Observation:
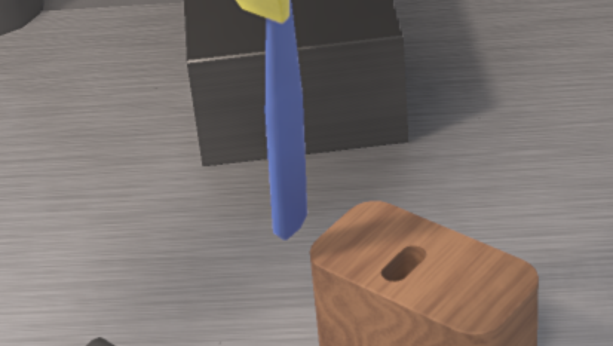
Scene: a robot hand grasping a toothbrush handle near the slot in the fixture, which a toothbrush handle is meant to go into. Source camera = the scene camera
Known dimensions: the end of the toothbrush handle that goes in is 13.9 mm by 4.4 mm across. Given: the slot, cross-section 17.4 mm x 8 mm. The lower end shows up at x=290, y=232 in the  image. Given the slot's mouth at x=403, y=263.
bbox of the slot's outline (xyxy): [381, 245, 426, 281]
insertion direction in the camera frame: [0.09, 0.81, 0.59]
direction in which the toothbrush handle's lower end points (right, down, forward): [0.05, 0.79, 0.61]
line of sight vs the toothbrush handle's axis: 48.1 degrees
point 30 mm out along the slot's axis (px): x=399, y=183
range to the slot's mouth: 44.0 cm
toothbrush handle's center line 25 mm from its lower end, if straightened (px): x=283, y=165
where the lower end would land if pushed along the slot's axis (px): x=293, y=252
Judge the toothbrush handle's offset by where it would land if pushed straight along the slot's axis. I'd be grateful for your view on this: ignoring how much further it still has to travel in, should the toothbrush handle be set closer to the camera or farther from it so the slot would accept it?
closer
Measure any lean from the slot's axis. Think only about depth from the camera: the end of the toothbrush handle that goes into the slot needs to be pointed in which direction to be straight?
Toward the camera
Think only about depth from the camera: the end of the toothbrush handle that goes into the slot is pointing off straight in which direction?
Away from the camera
